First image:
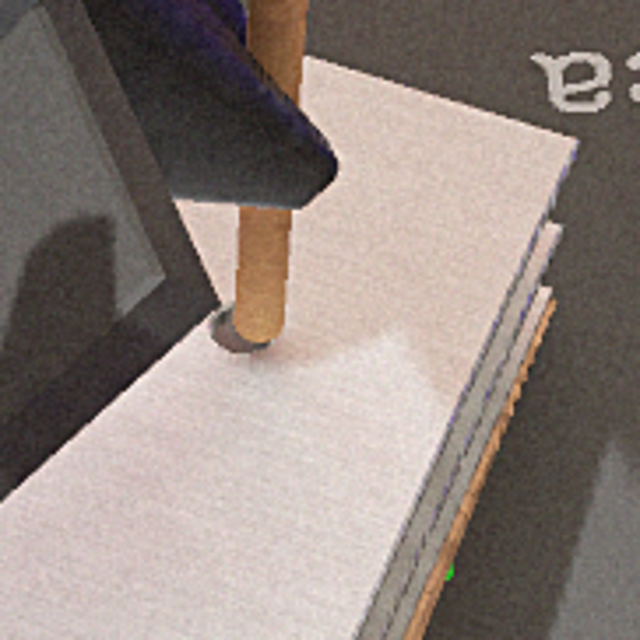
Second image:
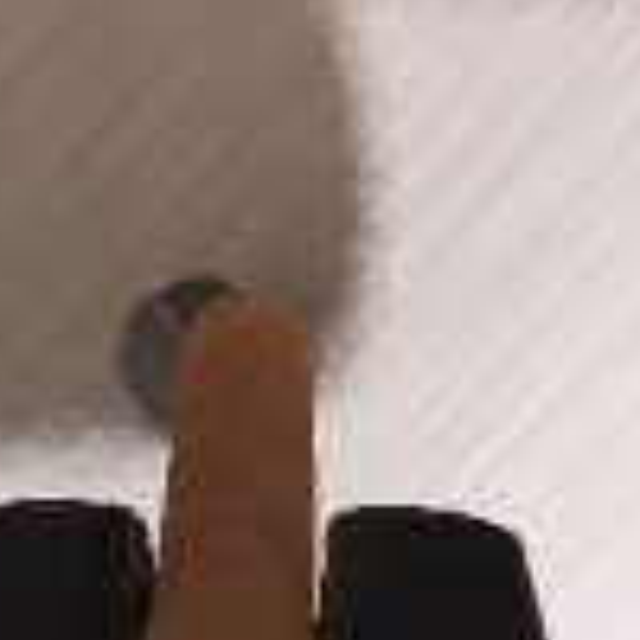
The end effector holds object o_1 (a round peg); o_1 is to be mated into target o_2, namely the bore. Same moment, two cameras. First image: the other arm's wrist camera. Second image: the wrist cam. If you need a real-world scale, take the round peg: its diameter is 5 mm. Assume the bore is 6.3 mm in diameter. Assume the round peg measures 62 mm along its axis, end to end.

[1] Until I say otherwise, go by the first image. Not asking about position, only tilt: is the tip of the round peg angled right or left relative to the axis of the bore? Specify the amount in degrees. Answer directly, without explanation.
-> Left, 1°
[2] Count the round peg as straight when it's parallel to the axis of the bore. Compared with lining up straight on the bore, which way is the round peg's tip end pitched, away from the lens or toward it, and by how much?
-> Away from the lens, 3°
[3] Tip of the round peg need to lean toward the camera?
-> Yes
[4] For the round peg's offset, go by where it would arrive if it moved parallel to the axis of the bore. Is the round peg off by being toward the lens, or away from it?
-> Toward the lens, 1.4 mm.
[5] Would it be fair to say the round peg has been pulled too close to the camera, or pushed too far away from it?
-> pulled
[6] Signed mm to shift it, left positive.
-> 1.6 mm
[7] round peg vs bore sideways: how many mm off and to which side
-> 1.6 mm, right
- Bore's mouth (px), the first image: (243, 326)
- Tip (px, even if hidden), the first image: (259, 325)
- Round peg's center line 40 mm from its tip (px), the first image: (274, 53)
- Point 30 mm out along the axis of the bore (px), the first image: (248, 121)
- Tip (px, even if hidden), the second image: (247, 351)
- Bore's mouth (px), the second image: (202, 361)
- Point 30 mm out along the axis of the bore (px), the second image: (129, 615)
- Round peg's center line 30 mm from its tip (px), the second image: (233, 613)
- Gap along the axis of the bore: 2.0 mm
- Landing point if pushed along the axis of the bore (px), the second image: (251, 338)
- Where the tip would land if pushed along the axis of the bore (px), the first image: (258, 338)
